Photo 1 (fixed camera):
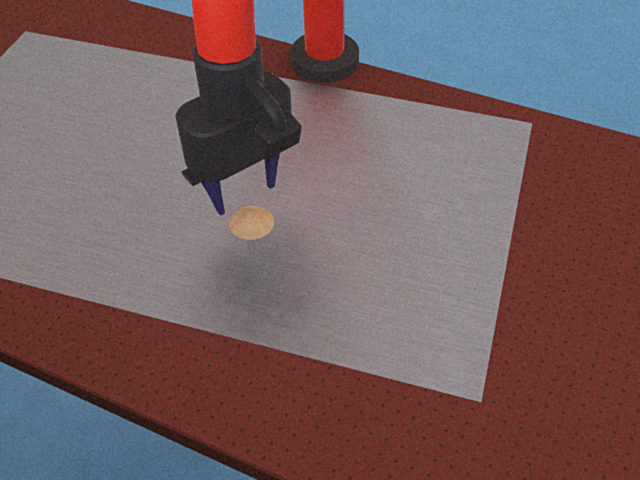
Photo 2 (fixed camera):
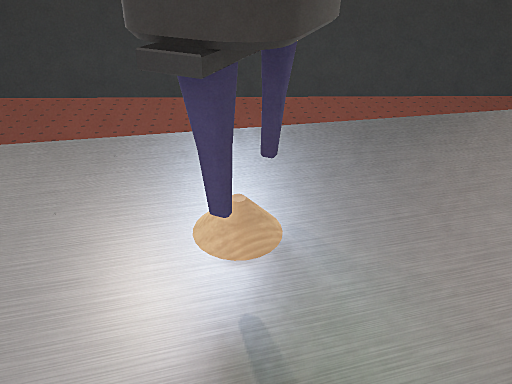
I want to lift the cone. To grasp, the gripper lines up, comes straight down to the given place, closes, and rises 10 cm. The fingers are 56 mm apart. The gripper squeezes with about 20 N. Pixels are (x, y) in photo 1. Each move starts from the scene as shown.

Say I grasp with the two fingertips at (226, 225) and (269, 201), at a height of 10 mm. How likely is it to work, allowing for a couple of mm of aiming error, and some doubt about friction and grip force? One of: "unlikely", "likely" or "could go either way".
unlikely

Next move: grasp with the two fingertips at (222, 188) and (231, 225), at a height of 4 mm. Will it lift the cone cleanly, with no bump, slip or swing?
No
